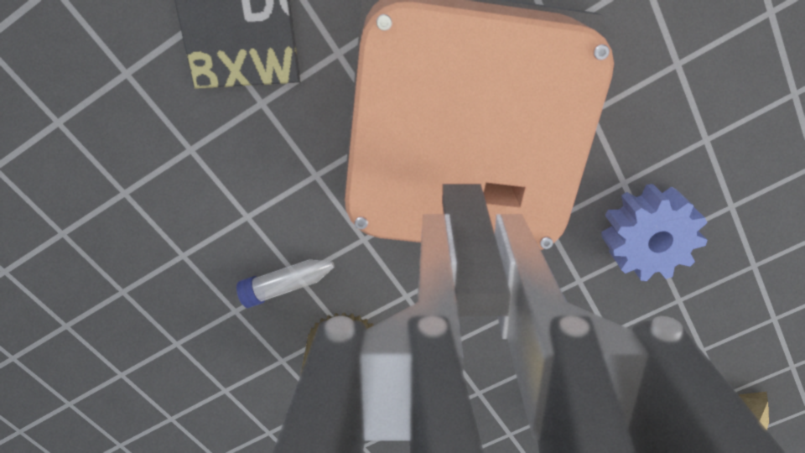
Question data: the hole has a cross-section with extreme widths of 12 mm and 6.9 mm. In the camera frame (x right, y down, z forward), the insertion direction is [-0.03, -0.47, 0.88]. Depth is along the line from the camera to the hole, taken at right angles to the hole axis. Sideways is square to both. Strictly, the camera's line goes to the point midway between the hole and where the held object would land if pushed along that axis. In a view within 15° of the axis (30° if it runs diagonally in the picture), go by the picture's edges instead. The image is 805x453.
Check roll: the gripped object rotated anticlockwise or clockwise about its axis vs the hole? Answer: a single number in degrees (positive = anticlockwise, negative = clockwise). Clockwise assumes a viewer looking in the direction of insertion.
8

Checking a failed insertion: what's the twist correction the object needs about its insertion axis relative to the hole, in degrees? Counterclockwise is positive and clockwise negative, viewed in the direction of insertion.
-8°

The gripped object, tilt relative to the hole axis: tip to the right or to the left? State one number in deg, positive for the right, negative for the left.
2

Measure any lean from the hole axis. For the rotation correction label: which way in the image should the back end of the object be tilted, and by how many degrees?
Right, 2°

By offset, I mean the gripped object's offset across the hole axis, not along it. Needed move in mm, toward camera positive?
-8.4 mm

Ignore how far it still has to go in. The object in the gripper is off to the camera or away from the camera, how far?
To the camera, 8.4 mm.
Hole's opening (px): [503, 195]
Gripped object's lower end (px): [461, 192]
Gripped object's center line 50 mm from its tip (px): [481, 296]
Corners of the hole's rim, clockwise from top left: [485, 182], [525, 186], [520, 207], [481, 203]
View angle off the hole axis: 27°
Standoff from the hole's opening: 6.3 mm
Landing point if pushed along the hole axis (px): [458, 183]
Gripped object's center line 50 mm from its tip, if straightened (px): [489, 295]
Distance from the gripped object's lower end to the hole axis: 13.9 mm
